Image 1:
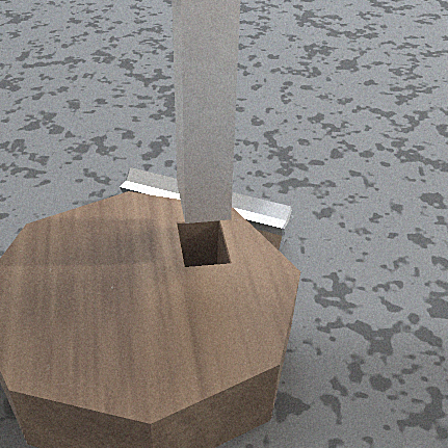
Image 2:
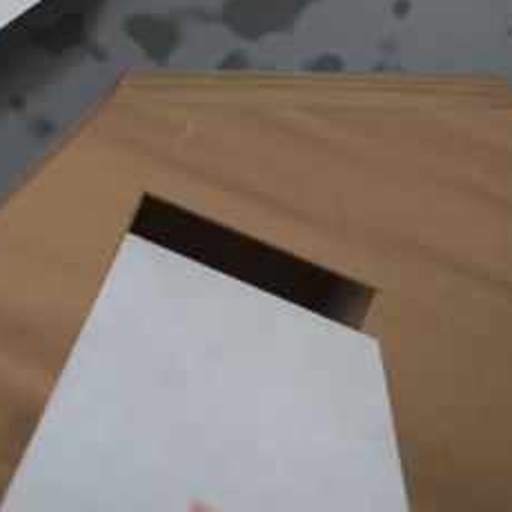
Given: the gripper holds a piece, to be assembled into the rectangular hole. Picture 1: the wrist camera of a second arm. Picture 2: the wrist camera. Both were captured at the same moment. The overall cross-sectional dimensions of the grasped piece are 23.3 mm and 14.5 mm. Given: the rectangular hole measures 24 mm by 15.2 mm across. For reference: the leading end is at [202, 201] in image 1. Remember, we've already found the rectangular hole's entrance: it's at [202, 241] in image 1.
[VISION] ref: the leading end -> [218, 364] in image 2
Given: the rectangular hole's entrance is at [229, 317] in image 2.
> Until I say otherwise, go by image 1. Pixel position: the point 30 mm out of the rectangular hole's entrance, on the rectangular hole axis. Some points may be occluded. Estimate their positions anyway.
[203, 165]

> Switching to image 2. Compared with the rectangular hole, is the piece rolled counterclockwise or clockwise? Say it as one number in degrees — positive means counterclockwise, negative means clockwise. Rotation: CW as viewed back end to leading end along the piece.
0.0

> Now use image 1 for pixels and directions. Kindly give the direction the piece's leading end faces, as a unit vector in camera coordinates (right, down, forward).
[0.03, 0.73, 0.69]

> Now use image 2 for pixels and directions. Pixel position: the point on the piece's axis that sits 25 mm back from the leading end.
[203, 468]

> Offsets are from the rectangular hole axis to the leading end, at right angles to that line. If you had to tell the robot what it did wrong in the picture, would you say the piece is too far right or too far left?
I'd say it's too far left.

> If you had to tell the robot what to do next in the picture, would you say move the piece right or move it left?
I'd say move it right.

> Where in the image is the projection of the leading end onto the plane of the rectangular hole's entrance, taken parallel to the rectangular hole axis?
[220, 312]

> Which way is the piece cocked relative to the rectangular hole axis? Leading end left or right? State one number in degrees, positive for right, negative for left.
2.1

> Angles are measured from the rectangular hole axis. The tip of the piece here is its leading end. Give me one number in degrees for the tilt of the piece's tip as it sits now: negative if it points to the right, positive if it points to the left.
-2.1°

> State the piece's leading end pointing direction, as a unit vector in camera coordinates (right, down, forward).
[0.00, 0.00, 1.00]

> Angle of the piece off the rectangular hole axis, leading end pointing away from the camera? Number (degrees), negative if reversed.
0.6

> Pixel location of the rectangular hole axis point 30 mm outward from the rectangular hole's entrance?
[228, 424]

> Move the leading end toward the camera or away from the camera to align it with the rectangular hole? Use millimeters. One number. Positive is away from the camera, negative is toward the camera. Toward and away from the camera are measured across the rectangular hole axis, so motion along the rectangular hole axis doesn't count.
0.4

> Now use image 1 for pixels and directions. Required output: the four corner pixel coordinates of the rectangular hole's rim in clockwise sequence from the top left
[176, 222], [218, 219], [230, 262], [184, 266]

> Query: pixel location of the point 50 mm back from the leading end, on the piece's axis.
[203, 44]

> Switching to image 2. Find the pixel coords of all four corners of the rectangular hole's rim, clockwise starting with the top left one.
[144, 194], [376, 292], [313, 439], [80, 342]

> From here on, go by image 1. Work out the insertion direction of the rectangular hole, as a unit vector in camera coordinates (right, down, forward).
[0.02, 0.70, 0.71]

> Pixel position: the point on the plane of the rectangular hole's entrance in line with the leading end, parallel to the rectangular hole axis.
[202, 240]

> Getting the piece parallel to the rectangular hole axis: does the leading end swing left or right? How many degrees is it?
left, 0.6°
